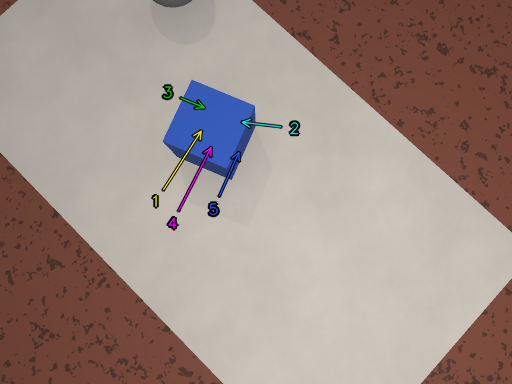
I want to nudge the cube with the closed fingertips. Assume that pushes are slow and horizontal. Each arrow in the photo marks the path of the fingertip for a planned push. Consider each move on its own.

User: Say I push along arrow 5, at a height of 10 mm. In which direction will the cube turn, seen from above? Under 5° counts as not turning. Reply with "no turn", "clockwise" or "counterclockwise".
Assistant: counterclockwise

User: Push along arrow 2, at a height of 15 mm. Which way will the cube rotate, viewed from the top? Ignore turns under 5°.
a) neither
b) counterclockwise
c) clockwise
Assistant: b
